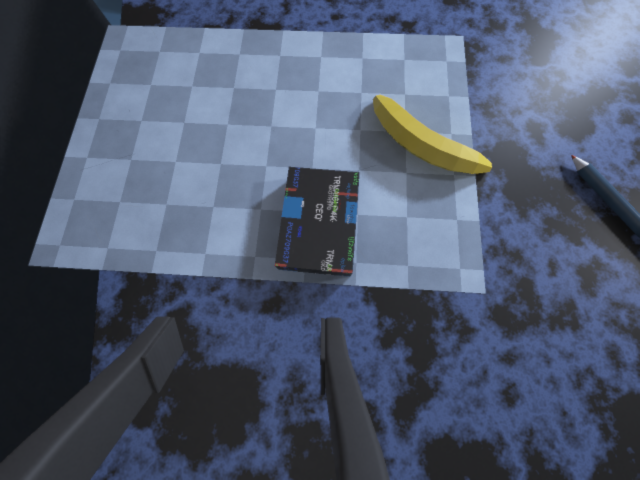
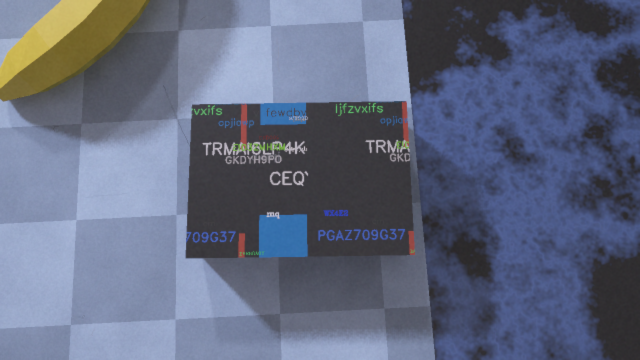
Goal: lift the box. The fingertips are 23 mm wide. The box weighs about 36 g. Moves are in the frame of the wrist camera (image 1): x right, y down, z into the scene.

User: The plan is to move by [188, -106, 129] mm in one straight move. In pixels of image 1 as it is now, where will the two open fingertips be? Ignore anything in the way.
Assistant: [434, 183] and [511, 183]

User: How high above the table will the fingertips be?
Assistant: 2 mm

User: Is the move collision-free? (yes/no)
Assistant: no

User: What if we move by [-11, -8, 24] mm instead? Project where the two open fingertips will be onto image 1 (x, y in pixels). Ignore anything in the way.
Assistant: [180, 307] and [302, 308]

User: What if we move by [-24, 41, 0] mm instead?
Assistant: [135, 411] and [276, 413]

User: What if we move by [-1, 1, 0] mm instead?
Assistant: [177, 335] and [318, 336]

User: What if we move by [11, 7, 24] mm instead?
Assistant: [217, 331] and [339, 332]
